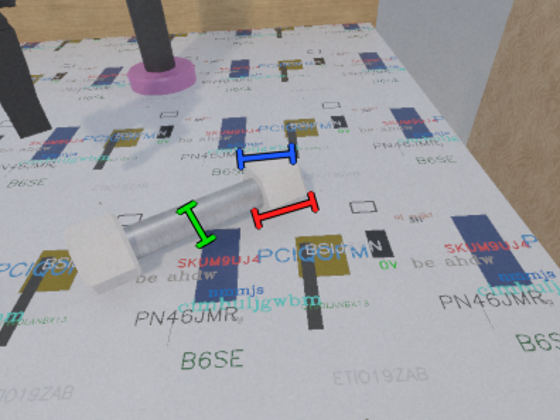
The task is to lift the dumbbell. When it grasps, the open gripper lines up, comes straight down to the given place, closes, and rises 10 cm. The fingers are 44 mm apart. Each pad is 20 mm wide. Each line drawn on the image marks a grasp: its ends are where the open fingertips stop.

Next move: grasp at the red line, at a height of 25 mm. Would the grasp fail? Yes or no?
Yes
